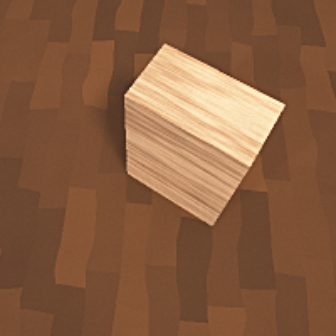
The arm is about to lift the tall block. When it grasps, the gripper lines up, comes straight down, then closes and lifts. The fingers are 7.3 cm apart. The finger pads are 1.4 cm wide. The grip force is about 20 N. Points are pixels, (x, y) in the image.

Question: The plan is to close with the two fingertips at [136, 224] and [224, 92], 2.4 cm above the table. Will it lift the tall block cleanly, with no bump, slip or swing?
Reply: Yes
